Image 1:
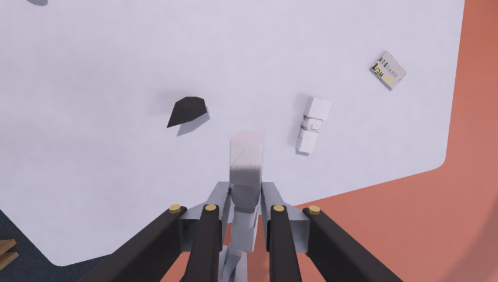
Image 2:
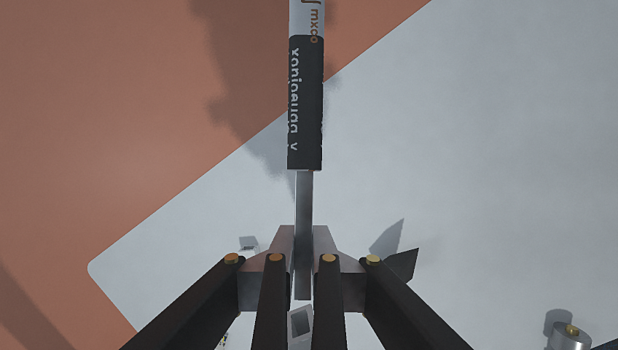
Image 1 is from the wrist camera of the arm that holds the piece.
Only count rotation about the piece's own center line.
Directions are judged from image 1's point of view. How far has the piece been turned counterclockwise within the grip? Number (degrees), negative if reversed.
-10
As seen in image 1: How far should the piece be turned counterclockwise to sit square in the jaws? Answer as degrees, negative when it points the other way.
10
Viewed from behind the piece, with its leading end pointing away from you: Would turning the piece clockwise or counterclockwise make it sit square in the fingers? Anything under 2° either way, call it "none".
Counterclockwise
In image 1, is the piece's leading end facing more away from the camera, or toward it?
Away
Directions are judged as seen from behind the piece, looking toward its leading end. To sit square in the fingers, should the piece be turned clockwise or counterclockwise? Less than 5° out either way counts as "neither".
Counterclockwise
